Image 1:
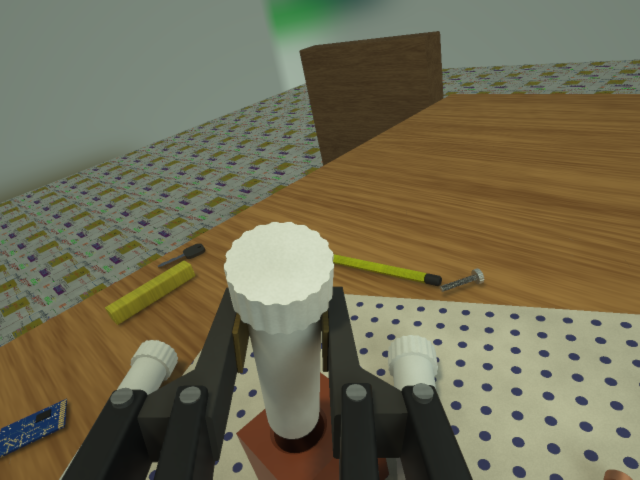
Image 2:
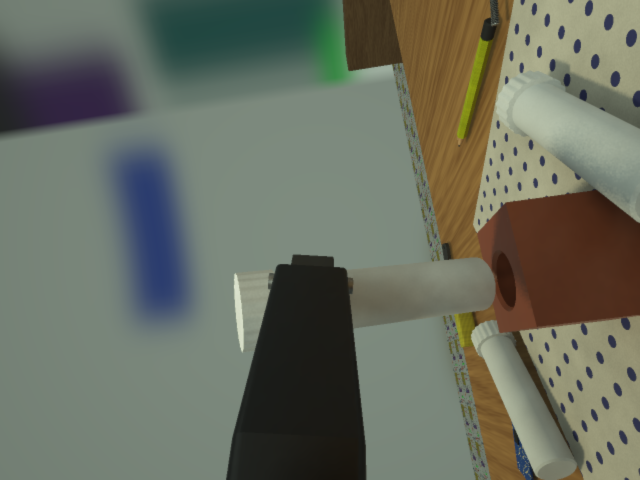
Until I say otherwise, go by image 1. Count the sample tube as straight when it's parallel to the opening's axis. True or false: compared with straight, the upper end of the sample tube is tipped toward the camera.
True
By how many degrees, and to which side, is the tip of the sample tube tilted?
5° to the left
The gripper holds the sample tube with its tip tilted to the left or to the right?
The tip is tilted to the left.
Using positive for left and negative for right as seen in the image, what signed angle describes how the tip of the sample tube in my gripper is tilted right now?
5°
